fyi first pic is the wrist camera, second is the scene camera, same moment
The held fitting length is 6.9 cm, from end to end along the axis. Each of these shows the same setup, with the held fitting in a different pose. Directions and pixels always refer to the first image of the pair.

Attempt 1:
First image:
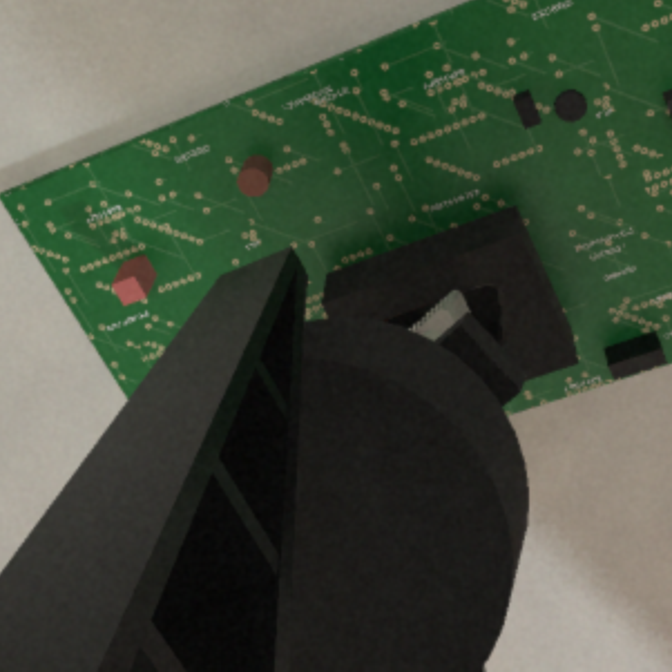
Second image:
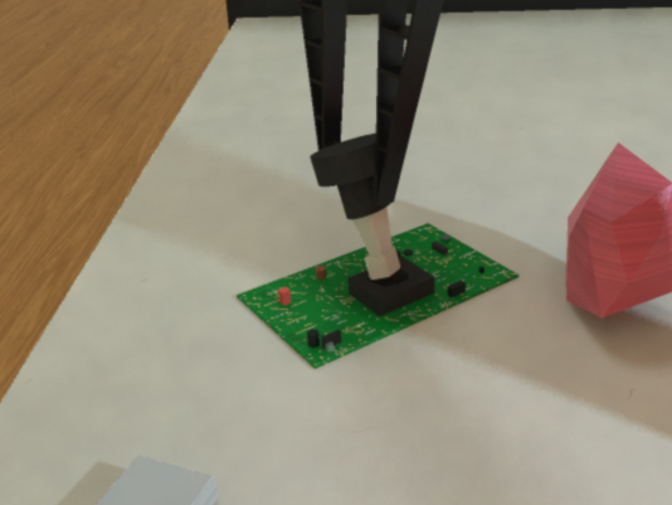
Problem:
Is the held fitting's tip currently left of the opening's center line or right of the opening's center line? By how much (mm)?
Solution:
left, 2.0 mm
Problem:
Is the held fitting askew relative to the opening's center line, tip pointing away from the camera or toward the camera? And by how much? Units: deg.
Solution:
away, 17°
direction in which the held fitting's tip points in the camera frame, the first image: [0.26, -0.11, 0.96]

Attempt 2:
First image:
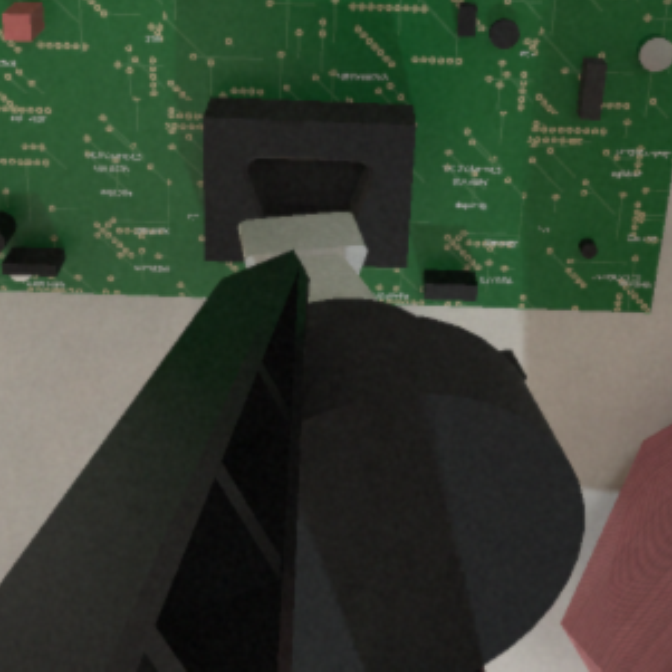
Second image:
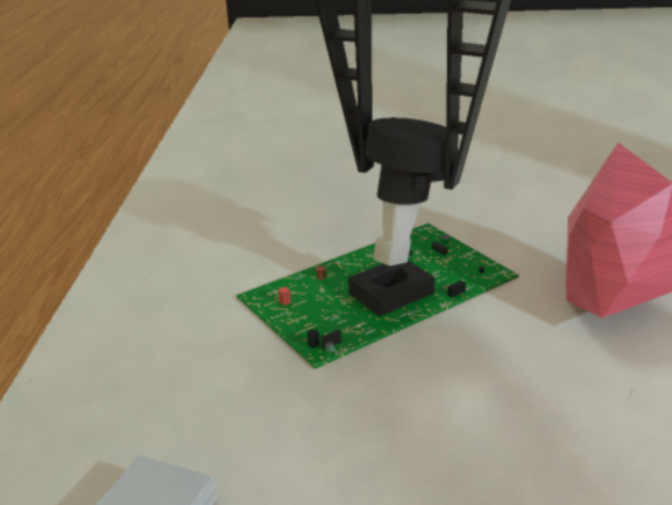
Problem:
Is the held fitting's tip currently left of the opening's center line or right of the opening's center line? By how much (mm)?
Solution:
left, 1.0 mm
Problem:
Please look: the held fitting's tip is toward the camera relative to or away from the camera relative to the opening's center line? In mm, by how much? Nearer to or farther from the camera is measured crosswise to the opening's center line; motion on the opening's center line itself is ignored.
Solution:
away, 3.0 mm
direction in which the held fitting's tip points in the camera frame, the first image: [-0.20, -0.36, 0.91]
